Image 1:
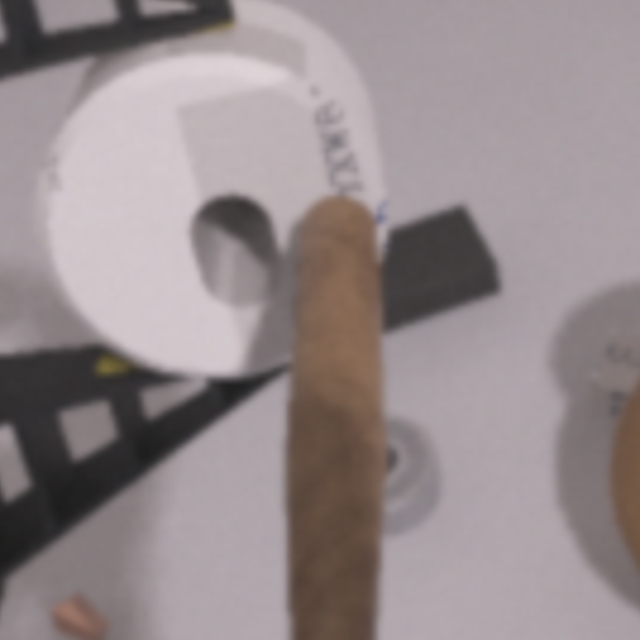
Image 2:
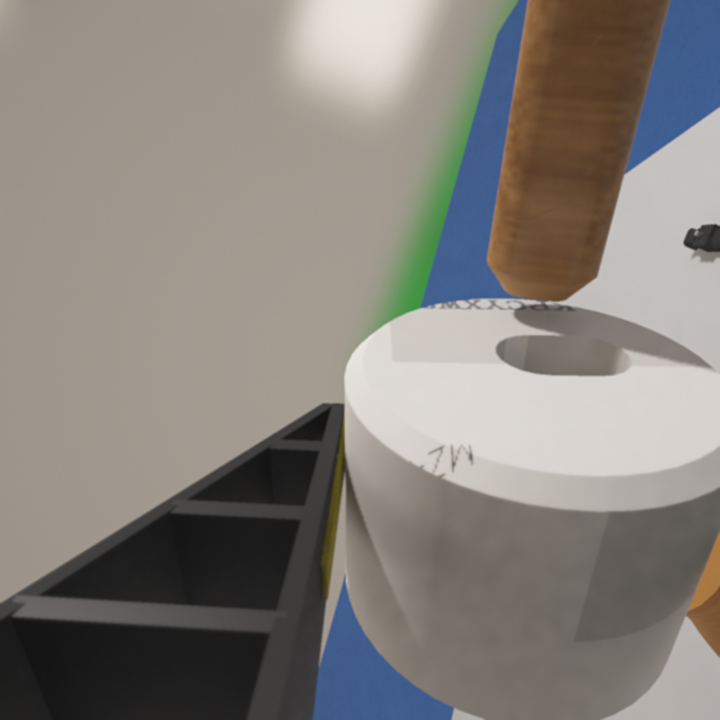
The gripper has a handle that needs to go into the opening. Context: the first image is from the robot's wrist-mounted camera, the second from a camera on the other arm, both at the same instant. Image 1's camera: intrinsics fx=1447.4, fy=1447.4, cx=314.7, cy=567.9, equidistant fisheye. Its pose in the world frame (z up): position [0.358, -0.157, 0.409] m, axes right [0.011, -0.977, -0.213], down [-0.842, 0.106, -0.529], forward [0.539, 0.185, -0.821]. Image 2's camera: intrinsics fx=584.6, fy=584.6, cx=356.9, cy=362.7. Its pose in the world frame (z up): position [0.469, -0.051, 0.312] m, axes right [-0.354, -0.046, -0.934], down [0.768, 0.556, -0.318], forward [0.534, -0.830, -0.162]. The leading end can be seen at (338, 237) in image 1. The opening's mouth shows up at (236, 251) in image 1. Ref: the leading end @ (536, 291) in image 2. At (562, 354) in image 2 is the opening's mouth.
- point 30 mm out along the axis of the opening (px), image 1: (227, 352)
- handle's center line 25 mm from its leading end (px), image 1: (337, 326)
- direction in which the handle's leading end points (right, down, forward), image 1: [0.02, -0.62, 0.78]
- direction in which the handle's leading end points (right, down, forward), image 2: [-0.04, 0.86, 0.51]
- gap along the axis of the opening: 3.2 mm
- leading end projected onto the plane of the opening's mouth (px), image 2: (533, 311)
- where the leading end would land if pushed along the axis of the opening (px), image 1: (338, 228)
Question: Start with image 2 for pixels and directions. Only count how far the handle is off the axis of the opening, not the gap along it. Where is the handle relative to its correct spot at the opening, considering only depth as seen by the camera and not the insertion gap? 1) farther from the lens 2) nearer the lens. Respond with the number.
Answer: 1
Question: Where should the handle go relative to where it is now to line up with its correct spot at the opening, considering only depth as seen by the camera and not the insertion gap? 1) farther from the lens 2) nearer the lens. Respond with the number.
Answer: 2
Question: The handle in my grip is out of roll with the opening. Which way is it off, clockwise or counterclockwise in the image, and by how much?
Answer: Clockwise, by 13°.
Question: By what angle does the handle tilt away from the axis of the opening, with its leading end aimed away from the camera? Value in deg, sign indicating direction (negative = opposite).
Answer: 1
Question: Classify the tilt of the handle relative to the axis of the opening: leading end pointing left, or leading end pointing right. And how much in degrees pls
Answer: 2° left
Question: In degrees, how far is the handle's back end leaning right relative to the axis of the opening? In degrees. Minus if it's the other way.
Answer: 2
